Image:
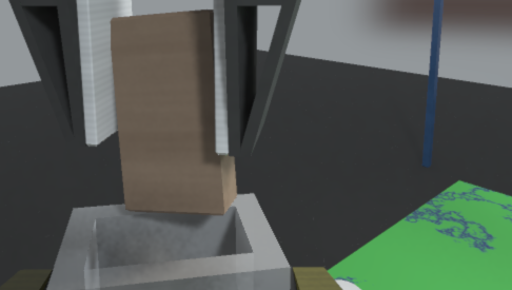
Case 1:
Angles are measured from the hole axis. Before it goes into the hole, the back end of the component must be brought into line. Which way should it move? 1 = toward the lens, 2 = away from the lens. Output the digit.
1

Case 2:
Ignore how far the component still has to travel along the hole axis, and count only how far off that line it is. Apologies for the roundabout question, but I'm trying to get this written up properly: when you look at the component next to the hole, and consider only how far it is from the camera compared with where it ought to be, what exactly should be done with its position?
Move it closer to the camera

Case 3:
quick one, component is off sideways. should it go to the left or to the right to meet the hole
to the left

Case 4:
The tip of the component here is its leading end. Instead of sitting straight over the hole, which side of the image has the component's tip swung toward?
Right

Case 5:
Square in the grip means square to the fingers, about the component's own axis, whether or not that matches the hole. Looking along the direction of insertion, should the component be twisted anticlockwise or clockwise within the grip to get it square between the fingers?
anticlockwise

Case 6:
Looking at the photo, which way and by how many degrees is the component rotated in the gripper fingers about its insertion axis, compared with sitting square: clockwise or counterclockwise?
clockwise, 5°

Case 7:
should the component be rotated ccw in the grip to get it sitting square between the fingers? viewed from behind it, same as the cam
yes

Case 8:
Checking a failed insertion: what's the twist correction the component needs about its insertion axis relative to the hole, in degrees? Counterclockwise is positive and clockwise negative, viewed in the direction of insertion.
25°
